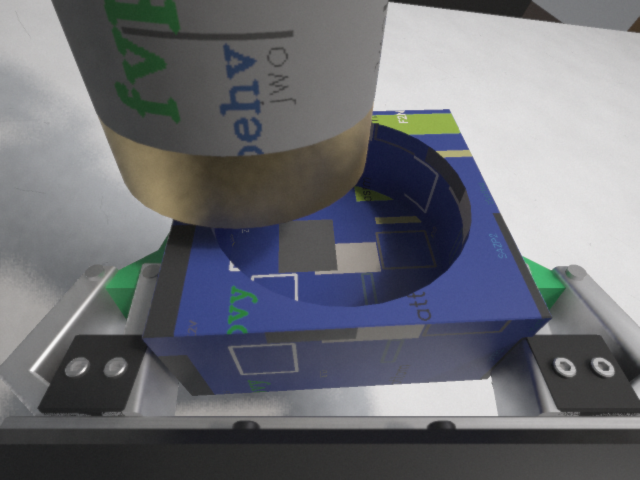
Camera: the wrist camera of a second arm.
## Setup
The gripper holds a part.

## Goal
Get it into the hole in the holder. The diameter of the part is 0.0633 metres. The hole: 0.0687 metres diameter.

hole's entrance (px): (339, 192)
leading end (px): (249, 155)
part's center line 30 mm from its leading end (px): (236, 35)
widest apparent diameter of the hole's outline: 262 px
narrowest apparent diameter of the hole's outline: 187 px
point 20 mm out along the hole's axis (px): (343, 128)
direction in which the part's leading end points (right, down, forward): [-0.04, 0.72, 0.69]
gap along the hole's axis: 4.5 mm
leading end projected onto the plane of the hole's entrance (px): (251, 168)

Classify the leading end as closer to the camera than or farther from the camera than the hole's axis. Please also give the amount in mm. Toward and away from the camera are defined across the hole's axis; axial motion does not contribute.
farther, 11.6 mm

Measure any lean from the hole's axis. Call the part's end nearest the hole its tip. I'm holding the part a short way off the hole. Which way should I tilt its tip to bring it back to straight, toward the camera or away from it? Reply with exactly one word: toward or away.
away

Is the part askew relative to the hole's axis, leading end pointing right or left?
left

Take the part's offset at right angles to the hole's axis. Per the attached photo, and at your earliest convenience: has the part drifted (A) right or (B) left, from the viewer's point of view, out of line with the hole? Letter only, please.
B
